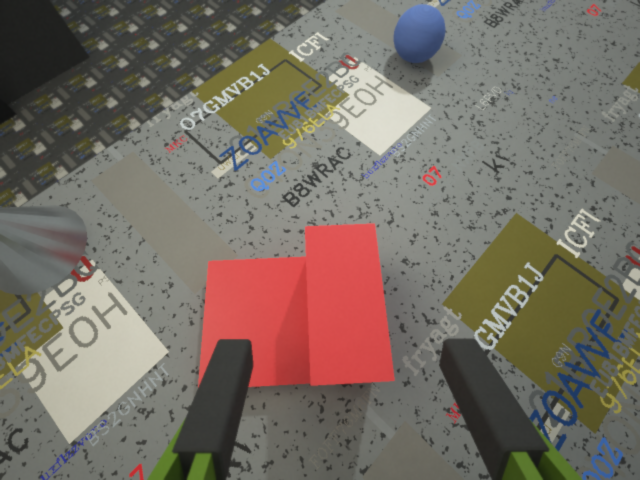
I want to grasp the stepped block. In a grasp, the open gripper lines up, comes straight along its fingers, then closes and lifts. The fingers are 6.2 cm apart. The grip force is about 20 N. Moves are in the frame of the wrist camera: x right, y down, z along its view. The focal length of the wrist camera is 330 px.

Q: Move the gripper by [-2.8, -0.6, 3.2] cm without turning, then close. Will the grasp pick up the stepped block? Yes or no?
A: No

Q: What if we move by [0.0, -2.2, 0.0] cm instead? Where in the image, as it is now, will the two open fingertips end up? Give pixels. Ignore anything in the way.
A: [252, 286] and [440, 286]

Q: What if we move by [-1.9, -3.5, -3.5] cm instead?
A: [135, 252] and [412, 252]

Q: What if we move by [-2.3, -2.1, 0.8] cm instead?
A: [191, 286] and [367, 287]

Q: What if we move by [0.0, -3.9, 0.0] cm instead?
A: [252, 234] and [440, 234]

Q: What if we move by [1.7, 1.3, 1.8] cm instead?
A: [307, 371] and [468, 370]

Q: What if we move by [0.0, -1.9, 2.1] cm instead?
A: [263, 287] and [421, 287]

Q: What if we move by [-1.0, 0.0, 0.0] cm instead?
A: [223, 353] and [411, 352]
